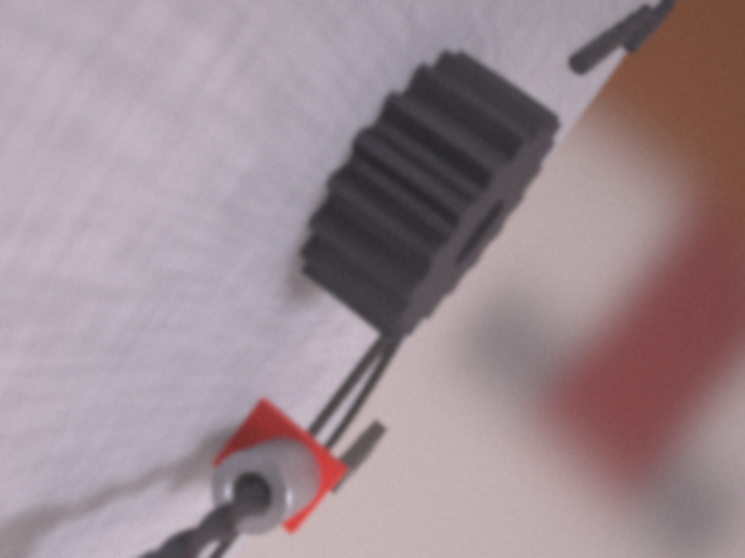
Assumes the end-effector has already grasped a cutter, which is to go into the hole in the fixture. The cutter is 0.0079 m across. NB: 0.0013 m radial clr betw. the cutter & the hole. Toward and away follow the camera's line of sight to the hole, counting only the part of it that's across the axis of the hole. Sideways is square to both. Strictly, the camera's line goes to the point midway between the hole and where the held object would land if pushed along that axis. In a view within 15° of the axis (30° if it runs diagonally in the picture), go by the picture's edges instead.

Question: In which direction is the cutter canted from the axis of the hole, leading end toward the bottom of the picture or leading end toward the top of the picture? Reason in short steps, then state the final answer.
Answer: Leading end at (259, 499)
30 mm back along its center line: (208, 535)
If it were straight, that would be at (205, 530)
The difference has a component of 5.4 px toward the bottom of the picture
At about 5.06 px/mm, that's 5.4 / 5.06 = 1.1 mm
Its back end leans asin(1.1 / 30) = 2° that way, so its leading end points toward the top of the picture
Final answer: Up
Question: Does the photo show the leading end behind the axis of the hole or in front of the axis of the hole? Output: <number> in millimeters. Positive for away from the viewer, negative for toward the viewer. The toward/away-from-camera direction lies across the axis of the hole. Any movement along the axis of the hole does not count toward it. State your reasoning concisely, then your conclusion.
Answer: Leading end at (259, 499), hole at (249, 494)
Gap along the axis ≈ 3.6 mm
Pushed straight in, it lands at (264, 496)
Its miss has a component of 12.2 px toward the viewer
Scale that way ≈ 3.85 px/mm
Offset = 12.2 / 3.85 = 3.2 mm
Final answer: -3.2
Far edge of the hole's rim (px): (232, 504)
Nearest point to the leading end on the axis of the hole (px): (243, 497)
